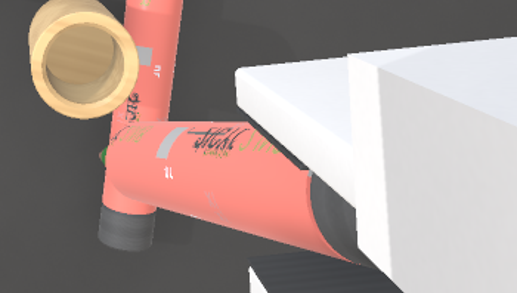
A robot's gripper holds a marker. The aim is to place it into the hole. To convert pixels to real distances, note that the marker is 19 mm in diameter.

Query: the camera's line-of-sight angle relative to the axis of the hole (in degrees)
11
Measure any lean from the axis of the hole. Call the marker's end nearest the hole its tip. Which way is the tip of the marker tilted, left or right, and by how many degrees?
Left, 11 degrees
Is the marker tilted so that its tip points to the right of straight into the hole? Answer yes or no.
no
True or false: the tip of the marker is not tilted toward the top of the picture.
True
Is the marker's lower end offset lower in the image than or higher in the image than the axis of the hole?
lower
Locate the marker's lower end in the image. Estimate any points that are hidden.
(102, 155)
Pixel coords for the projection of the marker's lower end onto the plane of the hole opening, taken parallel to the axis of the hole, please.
(99, 146)
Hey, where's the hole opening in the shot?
(85, 66)
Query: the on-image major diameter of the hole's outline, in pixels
79
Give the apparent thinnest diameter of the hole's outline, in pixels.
78
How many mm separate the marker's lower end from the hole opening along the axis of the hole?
Hard to tell from nearly end-on: probably 2 to 27 mm. A side view would settle it.
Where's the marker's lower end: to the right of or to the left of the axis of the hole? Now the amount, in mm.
4.1 mm right
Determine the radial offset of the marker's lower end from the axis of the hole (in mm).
24.2
